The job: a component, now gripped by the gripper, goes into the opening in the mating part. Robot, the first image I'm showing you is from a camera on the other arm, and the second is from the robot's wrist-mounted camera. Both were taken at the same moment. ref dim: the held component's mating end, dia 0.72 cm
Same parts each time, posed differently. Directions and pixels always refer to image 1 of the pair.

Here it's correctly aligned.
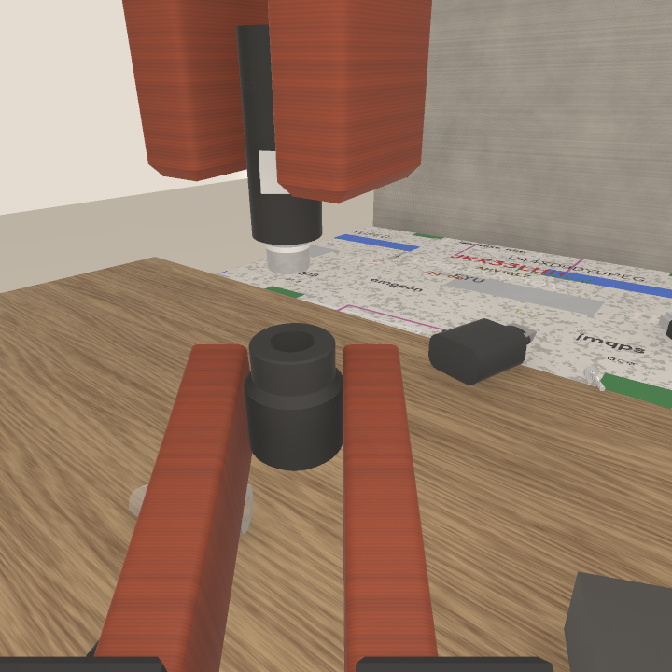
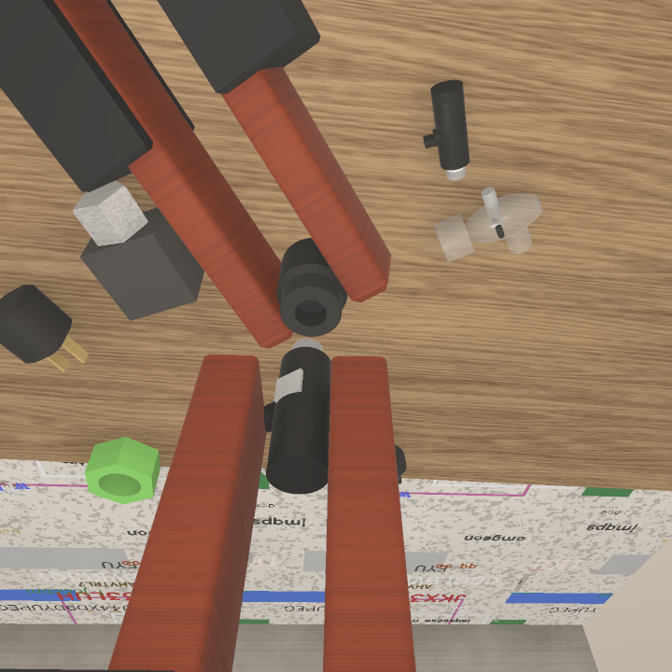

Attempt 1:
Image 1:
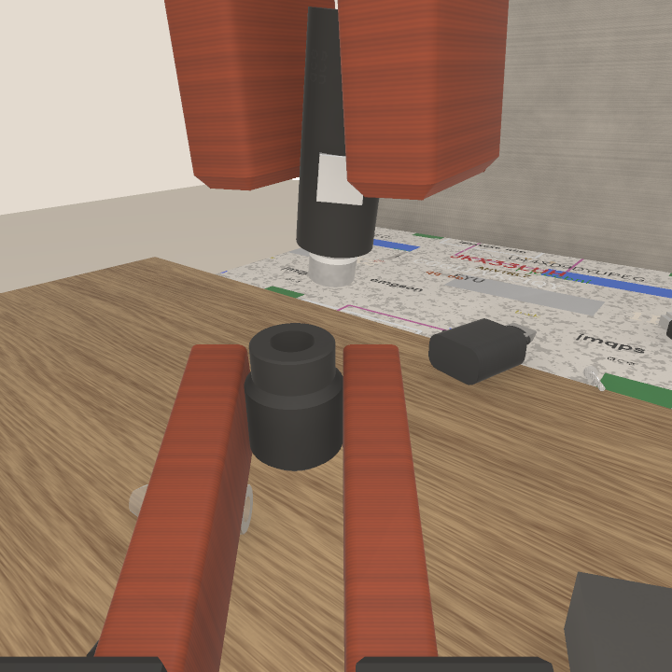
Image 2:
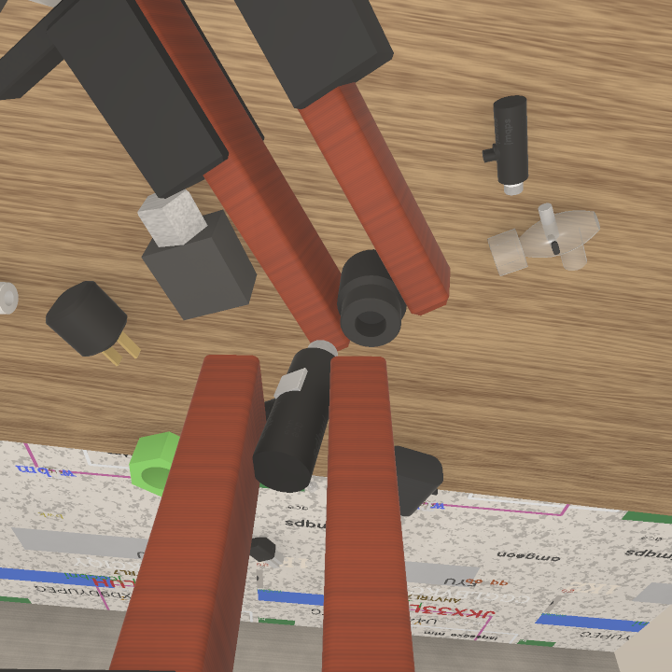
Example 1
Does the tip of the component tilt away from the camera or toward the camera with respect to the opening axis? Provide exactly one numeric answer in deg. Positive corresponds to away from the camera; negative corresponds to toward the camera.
4.4
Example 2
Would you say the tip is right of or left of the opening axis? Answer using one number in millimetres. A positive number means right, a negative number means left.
7
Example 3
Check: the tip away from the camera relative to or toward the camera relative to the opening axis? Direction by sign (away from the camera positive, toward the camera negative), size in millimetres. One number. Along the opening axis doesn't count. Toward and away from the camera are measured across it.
-9
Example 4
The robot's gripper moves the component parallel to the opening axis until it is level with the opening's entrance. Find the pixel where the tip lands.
[331, 364]

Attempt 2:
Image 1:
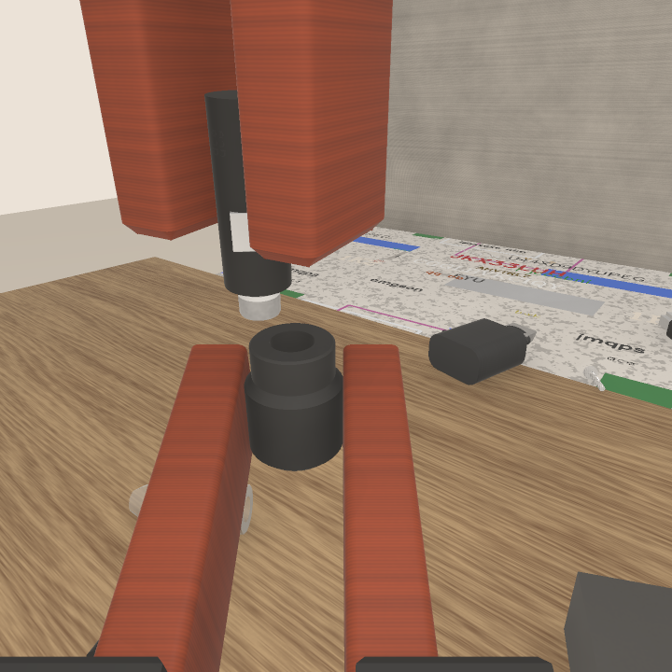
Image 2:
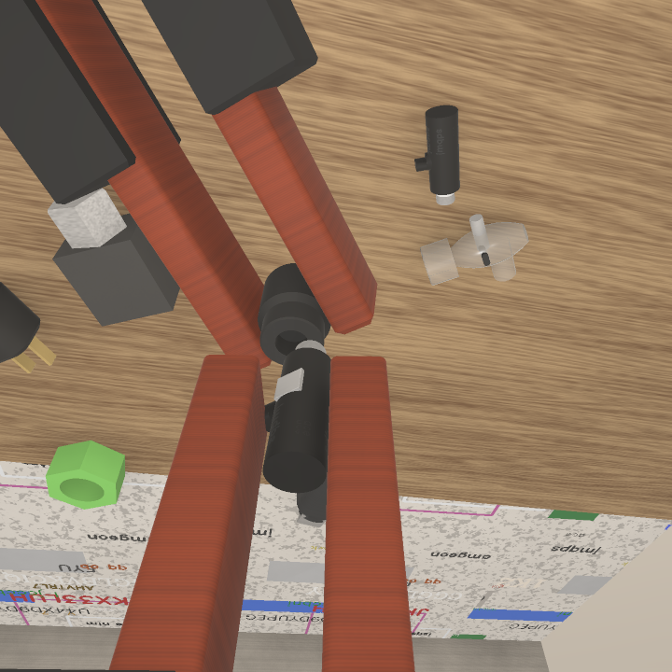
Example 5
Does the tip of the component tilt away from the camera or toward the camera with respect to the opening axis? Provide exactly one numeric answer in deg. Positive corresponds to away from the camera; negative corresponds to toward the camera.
2.9
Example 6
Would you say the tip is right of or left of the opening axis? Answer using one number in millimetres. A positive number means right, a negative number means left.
-5
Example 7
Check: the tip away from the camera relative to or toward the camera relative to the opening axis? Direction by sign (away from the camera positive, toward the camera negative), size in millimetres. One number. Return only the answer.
1
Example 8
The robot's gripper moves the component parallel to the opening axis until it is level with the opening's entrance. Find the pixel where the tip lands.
[262, 340]

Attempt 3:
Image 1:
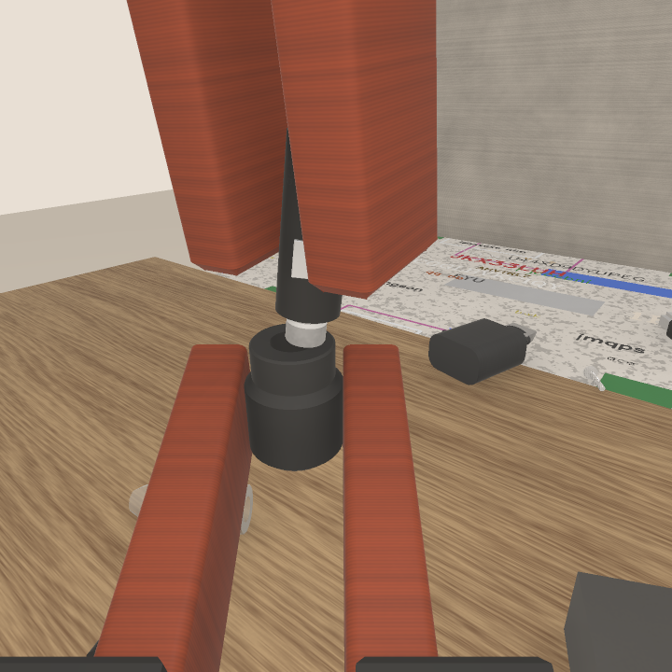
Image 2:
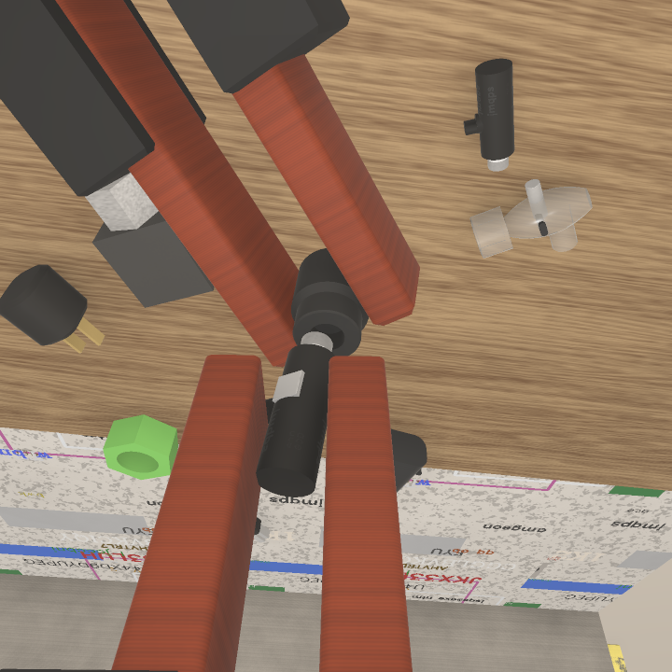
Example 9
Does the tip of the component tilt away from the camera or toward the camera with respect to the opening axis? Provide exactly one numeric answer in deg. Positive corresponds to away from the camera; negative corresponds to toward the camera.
-1.4
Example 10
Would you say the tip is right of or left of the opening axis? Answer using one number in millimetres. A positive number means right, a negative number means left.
2
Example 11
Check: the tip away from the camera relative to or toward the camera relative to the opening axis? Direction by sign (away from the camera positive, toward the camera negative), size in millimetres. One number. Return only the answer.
0
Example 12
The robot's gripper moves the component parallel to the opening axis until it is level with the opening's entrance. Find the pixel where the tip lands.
[305, 341]
